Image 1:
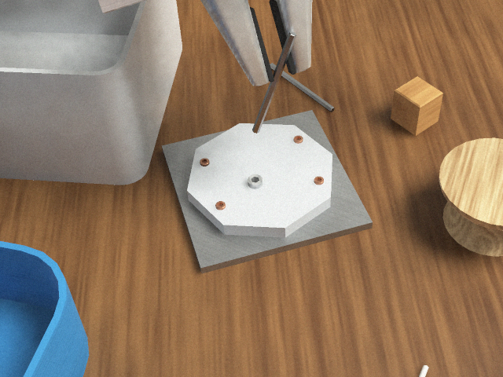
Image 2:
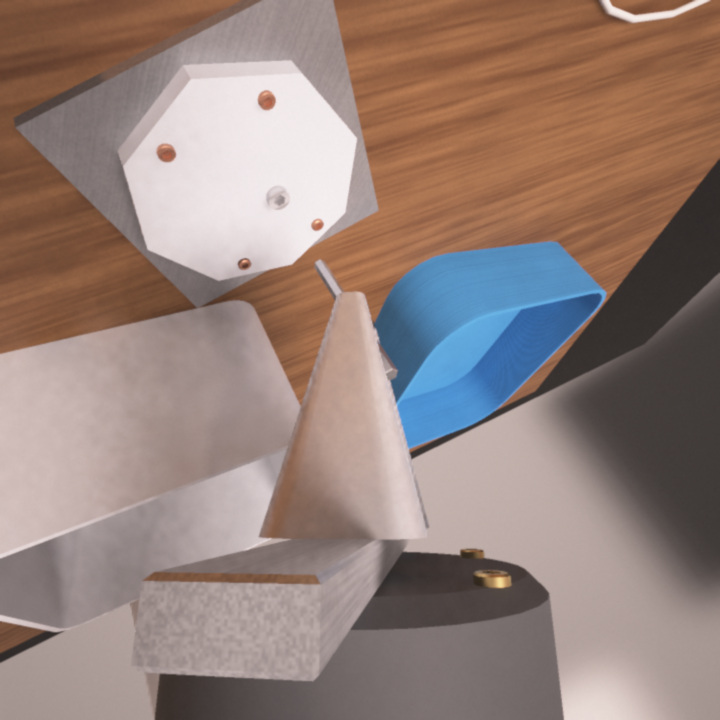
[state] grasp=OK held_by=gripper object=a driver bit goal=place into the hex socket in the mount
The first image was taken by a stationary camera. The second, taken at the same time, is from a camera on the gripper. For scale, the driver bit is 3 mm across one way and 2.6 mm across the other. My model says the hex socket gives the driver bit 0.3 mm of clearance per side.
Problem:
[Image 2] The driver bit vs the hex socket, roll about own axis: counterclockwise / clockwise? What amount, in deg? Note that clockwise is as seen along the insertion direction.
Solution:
Can't tell exactly from this view: probably between 23° clockwise and 5° counterclockwise. I'd look again from closer, or from another side.

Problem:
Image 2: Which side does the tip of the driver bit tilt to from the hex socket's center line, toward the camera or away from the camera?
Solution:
away

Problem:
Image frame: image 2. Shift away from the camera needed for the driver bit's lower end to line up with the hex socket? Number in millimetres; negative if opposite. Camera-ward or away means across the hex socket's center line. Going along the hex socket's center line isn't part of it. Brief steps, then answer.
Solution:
Image 2: tip at (319, 264), hex socket at (279, 200)
Image 1: tip at (255, 131), hex socket at (255, 179)
Let g be the gap along the axis, d the offset away from image 2's camera, and s the offset to the right in image 2
s ≈ 0.4 mm
In image 2 it looks 18.1 mm out along the axis: 0.67 g + 0.74 d = 18.1
In image 1 it looks 19.4 mm out along the axis: 0.68 g - 0.23 d - 0.69 s = 19.4
Solving: g = 28.5 mm, d = -1.3 mm
Final answer: 1.3
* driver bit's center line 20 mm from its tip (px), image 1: (270, 91)
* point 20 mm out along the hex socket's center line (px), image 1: (253, 146)
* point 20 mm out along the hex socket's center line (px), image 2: (306, 246)
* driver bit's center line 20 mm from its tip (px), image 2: (344, 302)
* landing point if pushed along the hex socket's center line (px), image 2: (279, 196)
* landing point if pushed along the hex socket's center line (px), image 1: (258, 179)

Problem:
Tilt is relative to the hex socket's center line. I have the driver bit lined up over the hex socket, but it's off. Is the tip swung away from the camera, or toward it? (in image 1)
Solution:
Toward the camera.

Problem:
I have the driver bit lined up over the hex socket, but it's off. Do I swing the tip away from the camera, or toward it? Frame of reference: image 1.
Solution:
Away from the camera.
